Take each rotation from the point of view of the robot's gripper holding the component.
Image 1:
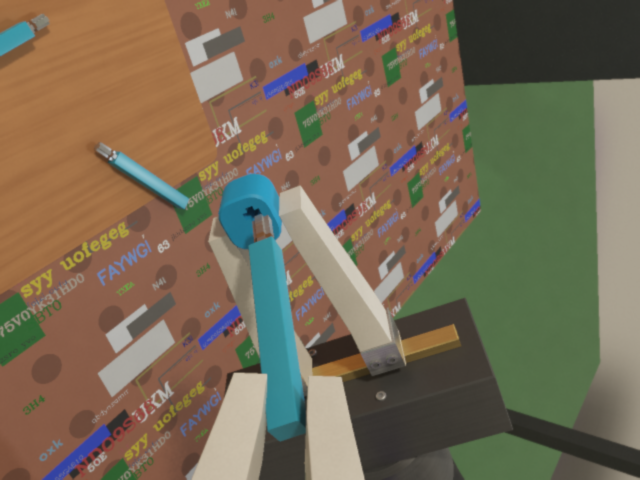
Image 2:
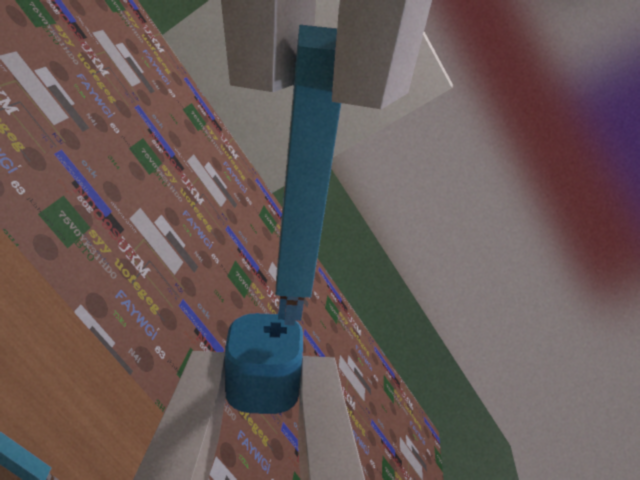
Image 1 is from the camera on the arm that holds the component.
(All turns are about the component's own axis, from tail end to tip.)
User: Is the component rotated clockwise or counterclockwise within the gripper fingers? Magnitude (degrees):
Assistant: 23.9 deg counterclockwise
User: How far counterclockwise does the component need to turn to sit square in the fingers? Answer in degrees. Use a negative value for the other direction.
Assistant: -23.9
